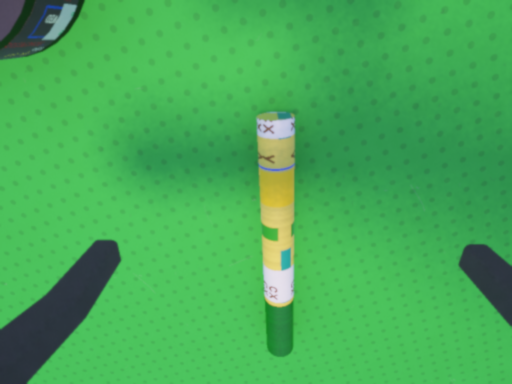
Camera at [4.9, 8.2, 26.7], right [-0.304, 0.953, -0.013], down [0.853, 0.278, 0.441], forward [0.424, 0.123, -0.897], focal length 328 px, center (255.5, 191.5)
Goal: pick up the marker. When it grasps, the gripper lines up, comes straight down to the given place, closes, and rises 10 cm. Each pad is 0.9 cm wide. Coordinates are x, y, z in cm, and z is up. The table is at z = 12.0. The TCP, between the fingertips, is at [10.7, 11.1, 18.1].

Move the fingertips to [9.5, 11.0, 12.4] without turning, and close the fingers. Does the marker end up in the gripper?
Yes

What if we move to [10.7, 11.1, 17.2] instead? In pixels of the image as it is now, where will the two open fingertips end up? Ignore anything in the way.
[130, 236] and [446, 240]

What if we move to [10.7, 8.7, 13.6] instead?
[103, 175] and [355, 177]

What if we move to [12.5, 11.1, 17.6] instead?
[119, 280] and [423, 285]

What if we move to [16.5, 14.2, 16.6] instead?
[185, 350] and [429, 353]

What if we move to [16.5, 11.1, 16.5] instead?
[116, 332] and [365, 336]

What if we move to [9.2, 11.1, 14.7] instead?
[157, 169] and [435, 172]

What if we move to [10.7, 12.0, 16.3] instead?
[163, 227] and [457, 231]
